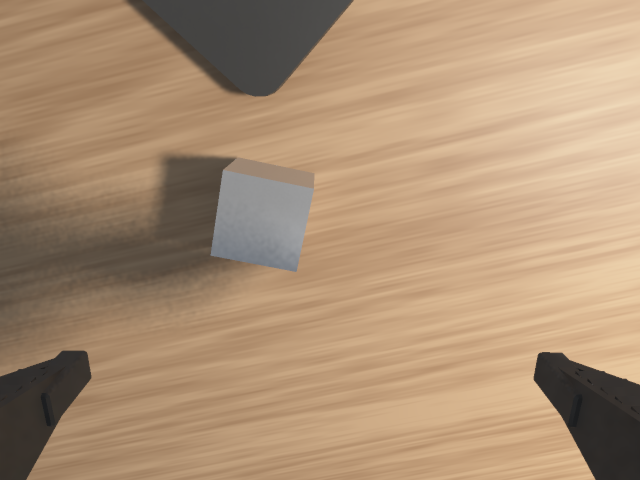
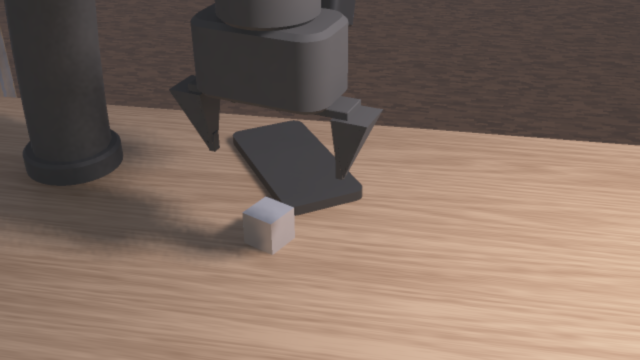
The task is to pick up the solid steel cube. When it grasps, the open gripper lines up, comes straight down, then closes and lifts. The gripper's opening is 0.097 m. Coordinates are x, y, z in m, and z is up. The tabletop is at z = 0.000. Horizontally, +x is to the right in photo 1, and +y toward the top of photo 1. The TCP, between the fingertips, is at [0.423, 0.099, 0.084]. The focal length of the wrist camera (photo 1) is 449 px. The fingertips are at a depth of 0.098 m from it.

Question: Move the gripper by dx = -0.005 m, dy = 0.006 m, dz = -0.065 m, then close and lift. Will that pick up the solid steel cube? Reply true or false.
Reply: true

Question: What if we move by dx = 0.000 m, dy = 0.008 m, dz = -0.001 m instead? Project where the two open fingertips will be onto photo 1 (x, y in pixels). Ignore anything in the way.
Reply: [87, 329] and [536, 331]
